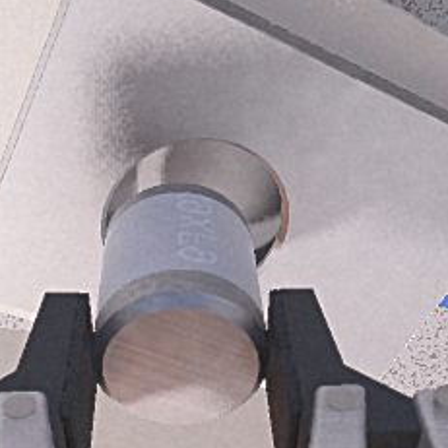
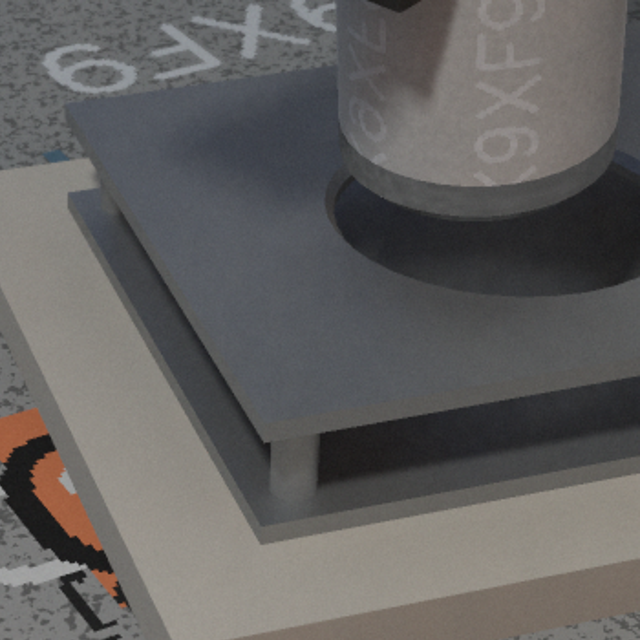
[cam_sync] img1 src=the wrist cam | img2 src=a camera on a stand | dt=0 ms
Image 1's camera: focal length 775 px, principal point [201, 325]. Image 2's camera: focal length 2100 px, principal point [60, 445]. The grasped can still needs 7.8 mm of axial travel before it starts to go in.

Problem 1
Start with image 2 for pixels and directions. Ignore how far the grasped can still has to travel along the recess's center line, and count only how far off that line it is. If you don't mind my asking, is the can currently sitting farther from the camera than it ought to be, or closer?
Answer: closer
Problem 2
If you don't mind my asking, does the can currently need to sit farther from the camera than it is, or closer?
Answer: farther
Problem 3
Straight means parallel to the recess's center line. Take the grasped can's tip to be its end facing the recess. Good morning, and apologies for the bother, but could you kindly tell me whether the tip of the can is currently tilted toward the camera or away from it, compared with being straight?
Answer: Away
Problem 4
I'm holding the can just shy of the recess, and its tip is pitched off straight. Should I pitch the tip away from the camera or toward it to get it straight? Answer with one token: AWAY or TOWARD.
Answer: TOWARD
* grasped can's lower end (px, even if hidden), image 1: [178, 243]
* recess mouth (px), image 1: [196, 226]
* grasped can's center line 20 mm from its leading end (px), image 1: [179, 301]
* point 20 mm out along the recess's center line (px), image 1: [211, 278]
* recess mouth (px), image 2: [504, 205]
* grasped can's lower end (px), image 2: [475, 155]
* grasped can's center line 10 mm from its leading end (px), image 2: [477, 77]
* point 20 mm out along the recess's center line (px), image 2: [521, 44]
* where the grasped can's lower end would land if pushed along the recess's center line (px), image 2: [470, 216]
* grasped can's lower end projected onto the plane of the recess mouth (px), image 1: [174, 224]
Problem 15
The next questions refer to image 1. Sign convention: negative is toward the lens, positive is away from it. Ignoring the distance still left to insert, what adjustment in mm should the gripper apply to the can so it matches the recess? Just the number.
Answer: 2.1
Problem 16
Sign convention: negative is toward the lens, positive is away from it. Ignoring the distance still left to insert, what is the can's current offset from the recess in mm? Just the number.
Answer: -2.1
